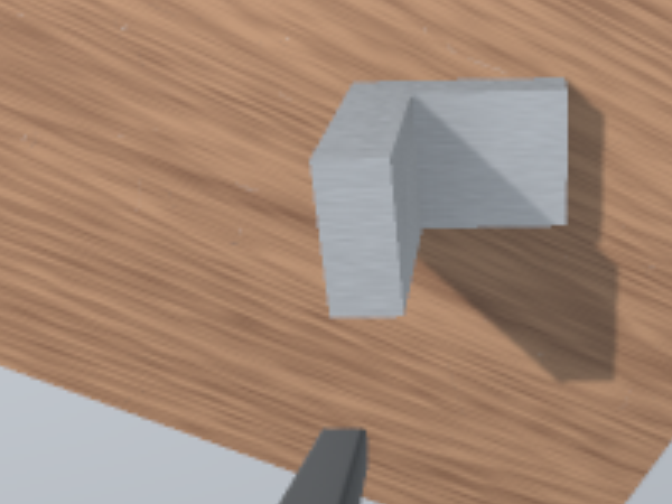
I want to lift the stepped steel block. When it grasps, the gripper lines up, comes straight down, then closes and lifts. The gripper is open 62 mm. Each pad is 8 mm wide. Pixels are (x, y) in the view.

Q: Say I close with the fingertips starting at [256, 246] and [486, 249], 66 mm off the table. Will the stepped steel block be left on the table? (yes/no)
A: yes
